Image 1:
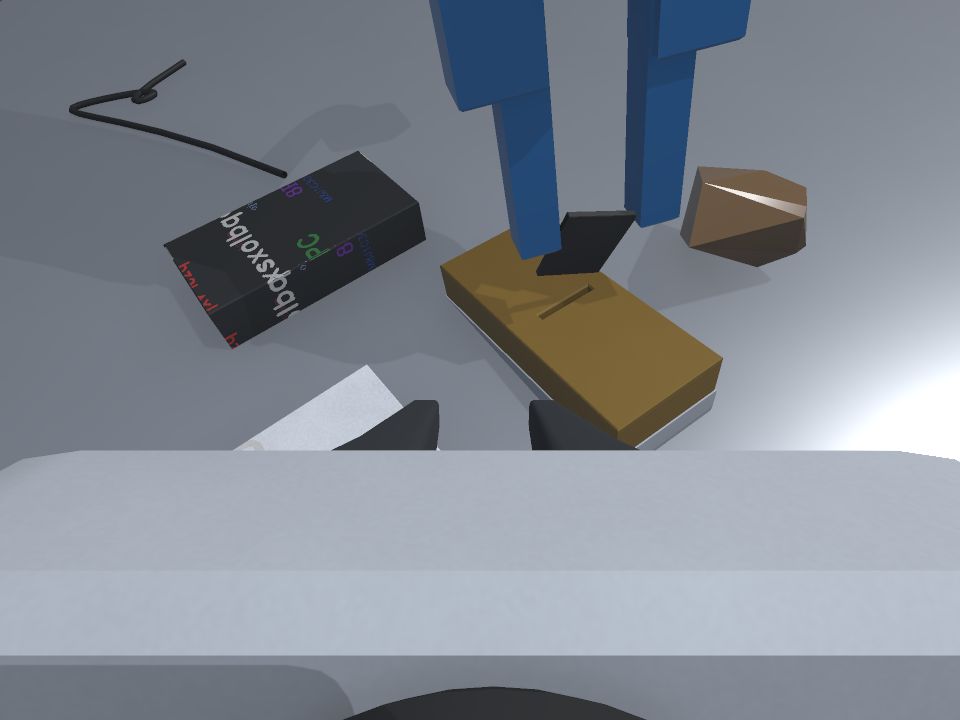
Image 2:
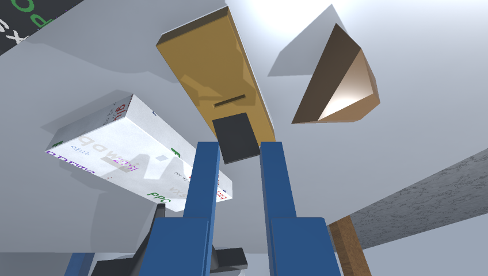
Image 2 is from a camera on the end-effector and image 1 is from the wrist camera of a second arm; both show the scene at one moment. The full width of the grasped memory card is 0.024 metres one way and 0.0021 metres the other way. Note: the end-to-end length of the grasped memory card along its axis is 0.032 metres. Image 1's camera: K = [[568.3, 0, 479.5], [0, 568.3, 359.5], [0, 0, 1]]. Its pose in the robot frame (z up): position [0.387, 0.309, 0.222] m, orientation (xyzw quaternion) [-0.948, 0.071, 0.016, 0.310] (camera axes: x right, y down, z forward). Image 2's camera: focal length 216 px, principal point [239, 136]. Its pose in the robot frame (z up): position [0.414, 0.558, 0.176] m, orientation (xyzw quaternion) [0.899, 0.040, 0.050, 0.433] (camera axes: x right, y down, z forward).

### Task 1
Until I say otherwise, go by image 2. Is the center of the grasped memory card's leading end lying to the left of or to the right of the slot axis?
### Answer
right
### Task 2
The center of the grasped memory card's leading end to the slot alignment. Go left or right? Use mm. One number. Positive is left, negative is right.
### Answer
0.7
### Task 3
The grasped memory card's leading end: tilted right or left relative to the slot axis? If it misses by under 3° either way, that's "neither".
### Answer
left
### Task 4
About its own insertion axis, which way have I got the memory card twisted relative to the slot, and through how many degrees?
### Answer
Clockwise, through 20.8 degrees.
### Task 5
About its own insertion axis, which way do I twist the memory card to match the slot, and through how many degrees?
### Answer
Counterclockwise, through 20.8 degrees.
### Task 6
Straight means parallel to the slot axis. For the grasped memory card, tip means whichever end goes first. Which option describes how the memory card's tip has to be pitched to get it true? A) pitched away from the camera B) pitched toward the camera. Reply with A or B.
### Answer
A
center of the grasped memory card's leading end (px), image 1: [567, 272]
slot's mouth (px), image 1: [565, 301]
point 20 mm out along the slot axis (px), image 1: [564, 260]
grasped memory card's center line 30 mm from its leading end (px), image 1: [600, 217]
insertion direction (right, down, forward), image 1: [0.14, 0.66, 0.74]
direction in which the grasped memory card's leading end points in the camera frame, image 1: [-0.22, 0.44, 0.87]
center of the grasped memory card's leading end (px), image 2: [229, 116]
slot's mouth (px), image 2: [228, 101]
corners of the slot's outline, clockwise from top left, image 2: [212, 105], [244, 94], [245, 97], [214, 107]
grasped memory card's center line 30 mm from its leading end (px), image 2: [242, 156]
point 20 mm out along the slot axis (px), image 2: [228, 119]
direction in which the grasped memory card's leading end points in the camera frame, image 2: [-0.29, -0.87, 0.40]
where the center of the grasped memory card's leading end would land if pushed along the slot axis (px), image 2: [229, 103]
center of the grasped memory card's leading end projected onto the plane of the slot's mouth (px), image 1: [568, 303]
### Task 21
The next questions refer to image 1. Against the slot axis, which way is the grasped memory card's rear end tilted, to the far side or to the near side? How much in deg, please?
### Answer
near side, 13.8°
